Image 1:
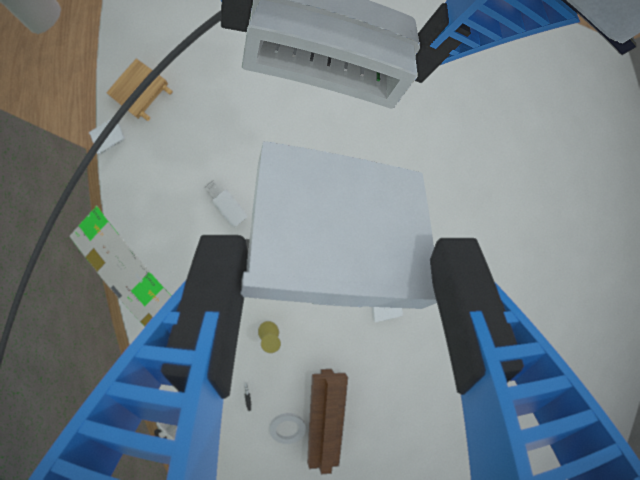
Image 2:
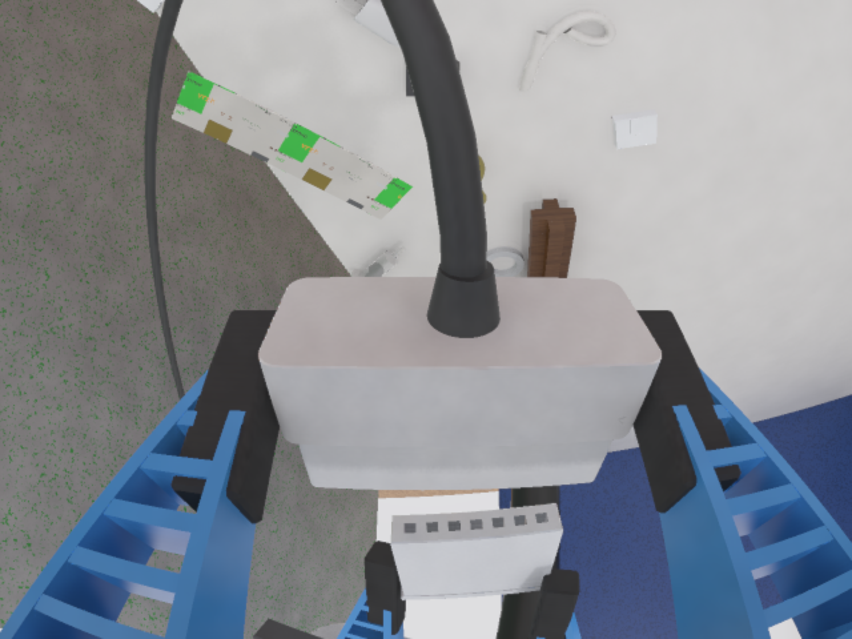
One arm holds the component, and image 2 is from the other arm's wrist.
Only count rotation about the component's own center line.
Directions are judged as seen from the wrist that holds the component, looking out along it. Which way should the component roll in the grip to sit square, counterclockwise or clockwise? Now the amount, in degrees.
counterclockwise, 16°

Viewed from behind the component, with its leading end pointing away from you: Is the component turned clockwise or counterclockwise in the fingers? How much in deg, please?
clockwise, 16°

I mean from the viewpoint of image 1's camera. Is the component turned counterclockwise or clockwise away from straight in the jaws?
clockwise

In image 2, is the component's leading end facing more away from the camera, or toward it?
toward

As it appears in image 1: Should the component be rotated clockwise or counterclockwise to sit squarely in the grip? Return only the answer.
counterclockwise
